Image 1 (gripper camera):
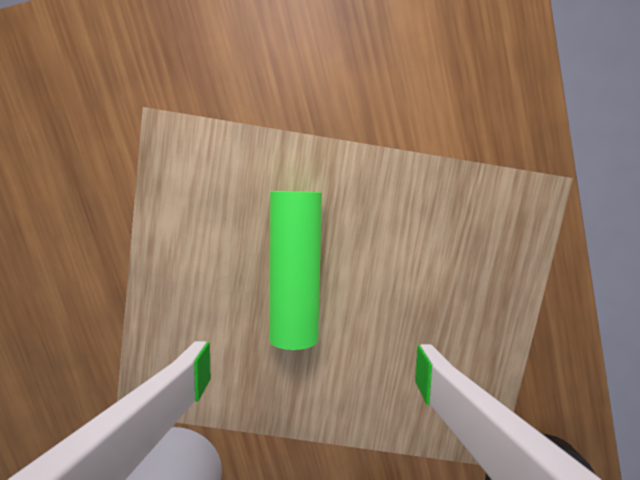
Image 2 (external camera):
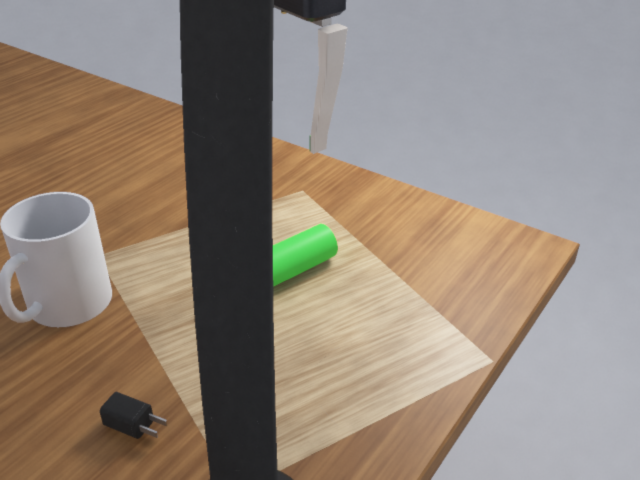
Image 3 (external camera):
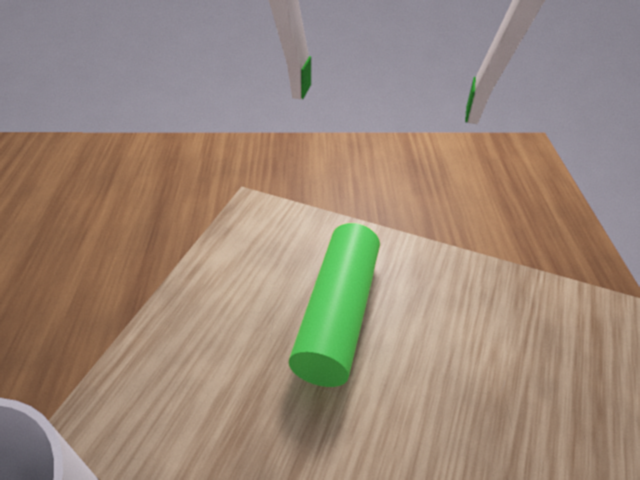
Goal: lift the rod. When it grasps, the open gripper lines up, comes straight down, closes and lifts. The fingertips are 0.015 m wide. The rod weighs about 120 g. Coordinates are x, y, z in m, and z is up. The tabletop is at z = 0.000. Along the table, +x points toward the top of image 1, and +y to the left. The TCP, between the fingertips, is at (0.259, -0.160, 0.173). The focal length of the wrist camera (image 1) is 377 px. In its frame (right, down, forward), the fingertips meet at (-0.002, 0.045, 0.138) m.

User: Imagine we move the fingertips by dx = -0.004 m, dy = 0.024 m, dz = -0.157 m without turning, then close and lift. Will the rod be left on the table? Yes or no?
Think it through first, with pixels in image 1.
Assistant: Open fingertips: (236, 272) and (332, 273)
Their height above the table: 0.016 m
Way in: clear.
The fingers overlap it by 0.023 m from their tips.
Width at the pads: 0.038 m
Once gripped, the pads press on it head-on.
Weight: about 120 g
Center of mass: (294, 267), 0.005 m horizontally from the middle of where it's gripped
The pads can hold that.
Answer: No

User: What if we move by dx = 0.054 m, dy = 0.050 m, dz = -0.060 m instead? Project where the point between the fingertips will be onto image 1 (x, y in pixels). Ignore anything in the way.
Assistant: (214, 205)

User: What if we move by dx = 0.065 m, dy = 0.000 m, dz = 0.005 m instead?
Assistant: (312, 182)

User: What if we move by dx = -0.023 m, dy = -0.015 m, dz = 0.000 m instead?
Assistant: (353, 420)

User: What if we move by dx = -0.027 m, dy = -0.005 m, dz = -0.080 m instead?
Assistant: (323, 341)
